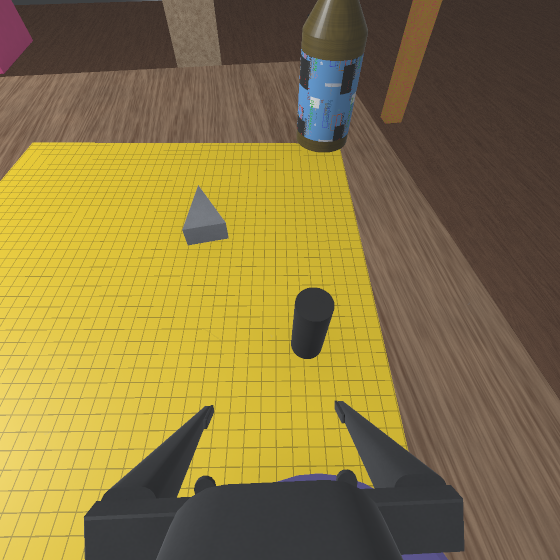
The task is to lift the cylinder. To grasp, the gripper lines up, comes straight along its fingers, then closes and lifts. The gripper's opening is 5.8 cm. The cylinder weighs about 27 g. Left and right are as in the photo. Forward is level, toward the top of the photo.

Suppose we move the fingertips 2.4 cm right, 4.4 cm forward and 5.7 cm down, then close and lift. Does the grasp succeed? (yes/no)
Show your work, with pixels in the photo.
Open fingertips: (268, 361) and (349, 359)
Their height above the table: 1.4 cm
Way in: clear.
Between the pads: nothing. They close 0.6 cm to the side of it.
Answer: no

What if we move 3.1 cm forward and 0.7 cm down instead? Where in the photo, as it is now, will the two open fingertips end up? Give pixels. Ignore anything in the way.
(222, 351) and (326, 348)

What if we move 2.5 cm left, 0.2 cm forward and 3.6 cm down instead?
(182, 418) and (281, 414)

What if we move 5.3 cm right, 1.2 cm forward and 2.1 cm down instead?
(318, 395) and (420, 391)
